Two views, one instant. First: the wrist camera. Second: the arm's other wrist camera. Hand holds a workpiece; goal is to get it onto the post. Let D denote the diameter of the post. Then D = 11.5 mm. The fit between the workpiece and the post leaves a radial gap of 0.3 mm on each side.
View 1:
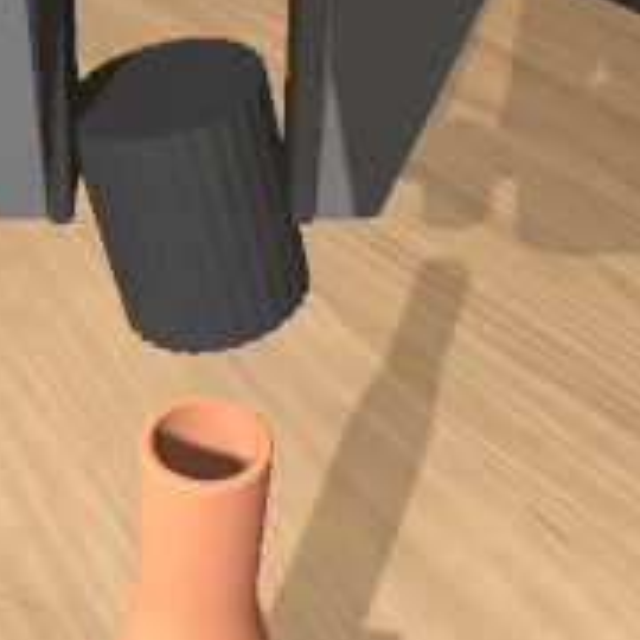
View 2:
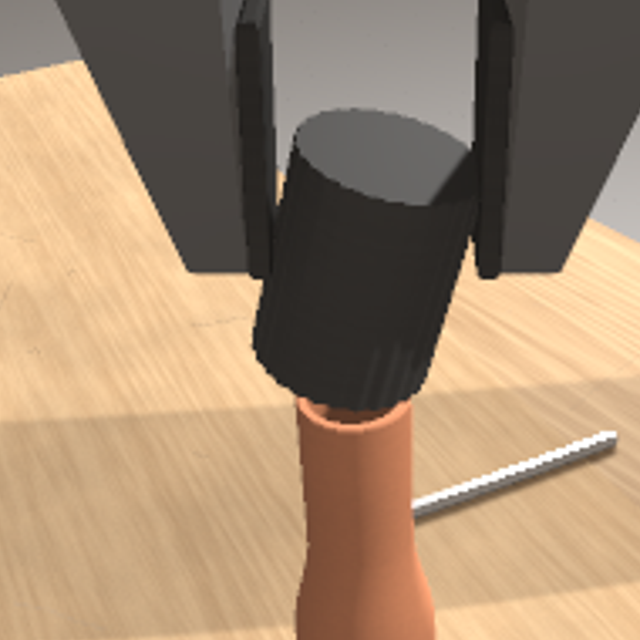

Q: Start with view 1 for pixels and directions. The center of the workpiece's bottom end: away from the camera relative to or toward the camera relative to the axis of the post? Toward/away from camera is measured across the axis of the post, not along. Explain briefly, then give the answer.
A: View 1: bottom at (217, 292), post at (206, 440)
View 2: bottom at (340, 352), post at (353, 394)
Let g be the gap along the axis, d the offset away from view 1's camera, and s the offset to the right in view 1
s ≈ 0.2 mm
In view 1 it looks 12.7 mm out along the axis: 0.7 g + 0.71 d = 12.7
In view 2 it looks 3.8 mm out along the axis: 0.79 g - 0.6 d + 0.06 s = 3.8
Solving: g = 10.5 mm, d = 7.5 mm
Answer: Away
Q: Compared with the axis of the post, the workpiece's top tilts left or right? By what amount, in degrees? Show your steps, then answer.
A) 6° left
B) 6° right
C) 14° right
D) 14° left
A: Bottom at (217, 292)
20 mm back along its center line: (163, 88)
If it were straight, that would be at (229, 85)
The difference has a component of 65.5 px left
At about 13.11 px/mm, that's 65.5 / 13.11 = 5.0 mm
Its top leans asin(5.0 / 20) = 14° that way, so its bottom points right
Answer: D
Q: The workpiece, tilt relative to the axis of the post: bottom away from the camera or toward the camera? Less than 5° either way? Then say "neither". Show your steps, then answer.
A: If it were straight, the workpiece would be seen about 52° from end-on
It's seen about 53° from end-on
Its top leans 53 - 52 = 1° away from the camera, so its bottom points toward the camera
Answer: neither
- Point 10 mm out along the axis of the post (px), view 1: (211, 353)
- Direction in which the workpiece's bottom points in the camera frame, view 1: [0.22, 0.87, 0.45]
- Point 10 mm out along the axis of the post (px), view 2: (348, 310)
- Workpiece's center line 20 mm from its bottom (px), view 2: (391, 156)
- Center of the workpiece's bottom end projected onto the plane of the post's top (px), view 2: (345, 442)
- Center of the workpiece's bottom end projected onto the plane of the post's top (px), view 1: (211, 382)
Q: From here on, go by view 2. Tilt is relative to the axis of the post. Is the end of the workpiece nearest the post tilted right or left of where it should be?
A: left
